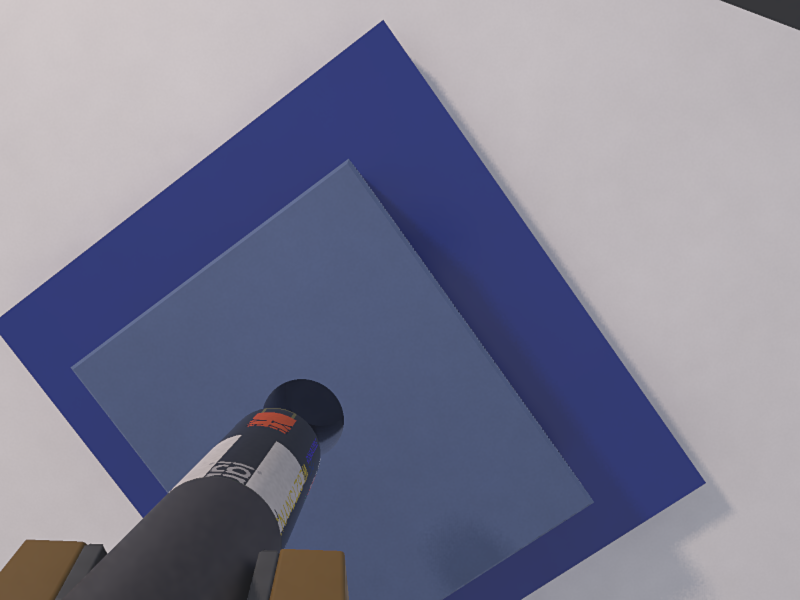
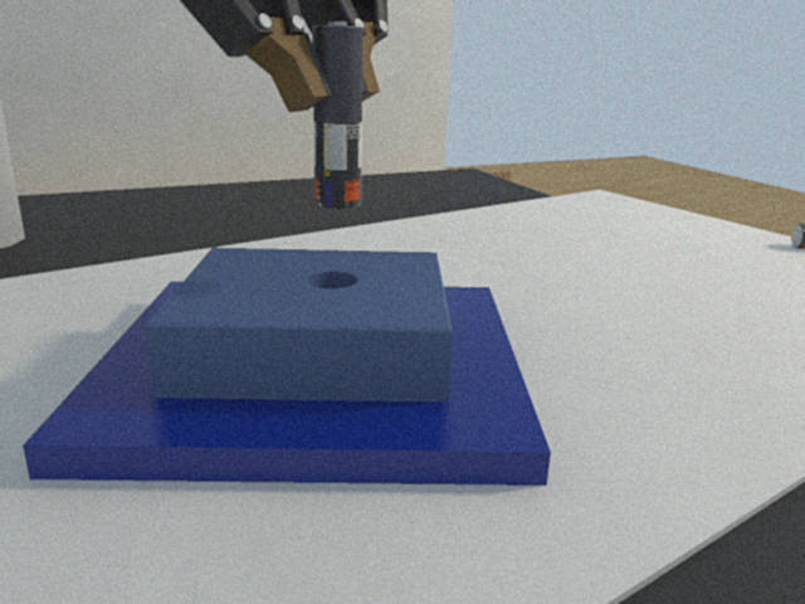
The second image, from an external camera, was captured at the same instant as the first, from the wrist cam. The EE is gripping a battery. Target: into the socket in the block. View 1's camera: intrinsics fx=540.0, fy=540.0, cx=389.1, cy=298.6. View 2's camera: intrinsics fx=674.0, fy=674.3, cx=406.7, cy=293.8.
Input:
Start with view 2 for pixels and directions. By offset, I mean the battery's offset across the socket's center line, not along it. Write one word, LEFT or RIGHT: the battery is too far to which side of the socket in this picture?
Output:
RIGHT
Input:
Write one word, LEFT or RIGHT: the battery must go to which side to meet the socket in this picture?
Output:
LEFT
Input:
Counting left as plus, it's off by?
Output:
-2 mm
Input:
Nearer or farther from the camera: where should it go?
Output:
farther
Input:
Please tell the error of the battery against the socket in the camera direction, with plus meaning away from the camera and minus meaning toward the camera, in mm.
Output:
-4 mm
